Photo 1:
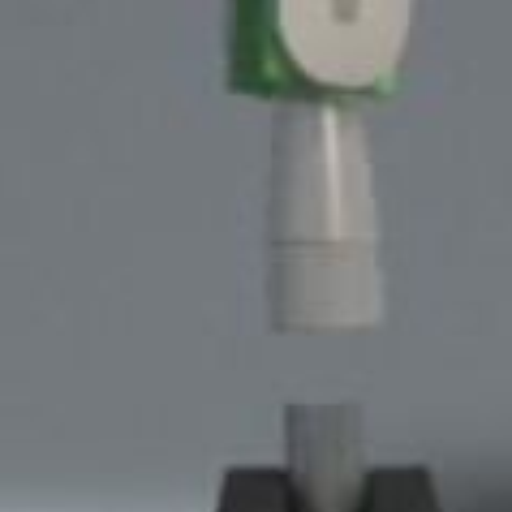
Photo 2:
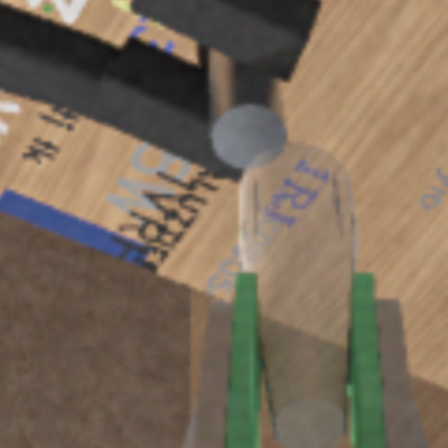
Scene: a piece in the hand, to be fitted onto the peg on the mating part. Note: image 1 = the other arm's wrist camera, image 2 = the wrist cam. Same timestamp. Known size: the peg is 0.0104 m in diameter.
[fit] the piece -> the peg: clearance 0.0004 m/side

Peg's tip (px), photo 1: (323, 400)
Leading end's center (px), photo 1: (324, 328)
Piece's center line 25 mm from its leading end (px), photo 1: (318, 134)
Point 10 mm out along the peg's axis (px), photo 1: (321, 322)
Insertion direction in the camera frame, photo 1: [0.03, 0.99, 0.09]
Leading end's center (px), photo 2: (295, 190)
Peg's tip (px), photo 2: (249, 137)
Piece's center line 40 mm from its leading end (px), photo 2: (308, 394)
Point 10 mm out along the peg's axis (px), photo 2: (253, 177)
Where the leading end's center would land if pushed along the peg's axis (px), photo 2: (290, 153)
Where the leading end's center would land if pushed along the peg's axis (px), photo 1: (326, 399)
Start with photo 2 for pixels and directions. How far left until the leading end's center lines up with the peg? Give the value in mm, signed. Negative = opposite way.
5.4
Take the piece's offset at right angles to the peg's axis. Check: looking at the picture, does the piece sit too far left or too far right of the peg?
Too far right
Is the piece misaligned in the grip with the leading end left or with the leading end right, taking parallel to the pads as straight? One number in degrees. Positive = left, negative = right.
2
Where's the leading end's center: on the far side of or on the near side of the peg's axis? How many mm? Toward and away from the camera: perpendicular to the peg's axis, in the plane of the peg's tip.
Far side, 3.3 mm
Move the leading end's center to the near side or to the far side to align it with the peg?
Near side
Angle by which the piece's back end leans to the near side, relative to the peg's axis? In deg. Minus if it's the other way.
1
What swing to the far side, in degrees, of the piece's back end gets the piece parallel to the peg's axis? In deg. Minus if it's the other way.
1
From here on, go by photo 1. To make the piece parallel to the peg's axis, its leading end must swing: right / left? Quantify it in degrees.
0°
